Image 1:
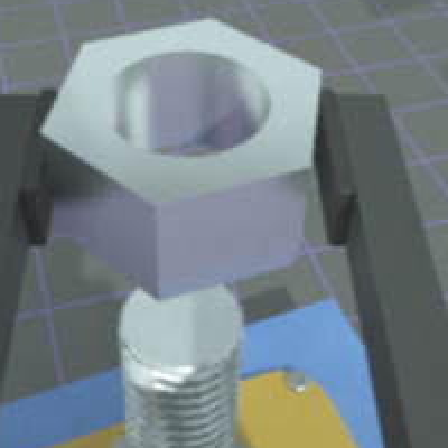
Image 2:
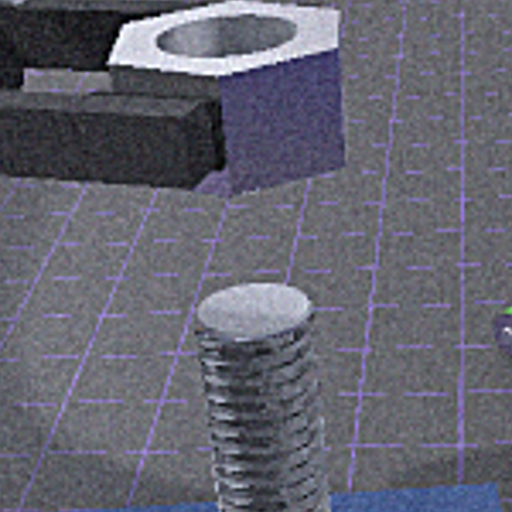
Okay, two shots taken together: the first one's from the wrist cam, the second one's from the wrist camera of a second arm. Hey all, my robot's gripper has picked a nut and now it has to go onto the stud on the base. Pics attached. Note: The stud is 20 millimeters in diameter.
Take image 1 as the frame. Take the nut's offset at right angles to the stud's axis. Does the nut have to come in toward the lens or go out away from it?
in
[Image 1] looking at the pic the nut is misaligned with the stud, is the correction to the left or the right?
to the left
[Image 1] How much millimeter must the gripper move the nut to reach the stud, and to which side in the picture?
0.9 mm to the left
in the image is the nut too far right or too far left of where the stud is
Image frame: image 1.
too far right
